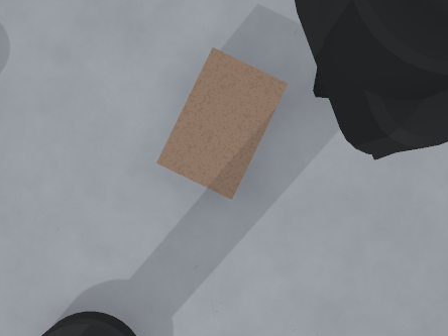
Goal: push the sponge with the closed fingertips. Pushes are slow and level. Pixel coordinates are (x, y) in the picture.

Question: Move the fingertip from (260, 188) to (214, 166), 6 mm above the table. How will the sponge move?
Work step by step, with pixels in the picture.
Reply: In the picture, it goes mostly left.
The center of mass is at (222, 125).
The push's line passes below the center of mass.
Pushing left, below the center of mass, turns it clockwise.
Answer: It slides, and turns clockwise by about 25° (seen from above).
